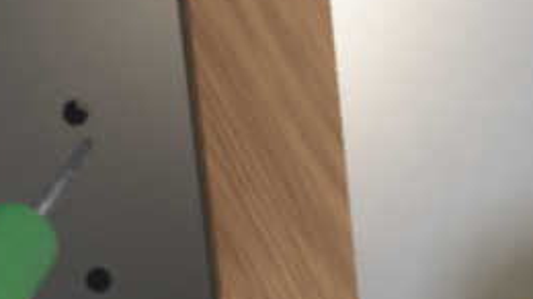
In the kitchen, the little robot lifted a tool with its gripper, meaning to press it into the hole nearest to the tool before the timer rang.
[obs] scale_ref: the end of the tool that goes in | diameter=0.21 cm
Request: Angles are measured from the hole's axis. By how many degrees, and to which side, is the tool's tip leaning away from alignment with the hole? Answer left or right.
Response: 11.2 degrees, right
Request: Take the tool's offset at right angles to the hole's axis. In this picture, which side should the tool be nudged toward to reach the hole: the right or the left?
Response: It should be nudged toward the left.
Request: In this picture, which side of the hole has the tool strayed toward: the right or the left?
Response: It has strayed toward the right.
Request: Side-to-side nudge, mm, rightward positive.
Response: -2.9 mm
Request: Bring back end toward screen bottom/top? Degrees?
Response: Toward screen top, 15.5°
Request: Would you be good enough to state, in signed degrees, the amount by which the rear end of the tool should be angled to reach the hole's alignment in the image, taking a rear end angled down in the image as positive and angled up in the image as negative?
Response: -15.5°
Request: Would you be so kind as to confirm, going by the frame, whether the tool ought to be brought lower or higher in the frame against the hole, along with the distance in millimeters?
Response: Higher, 2.4 mm
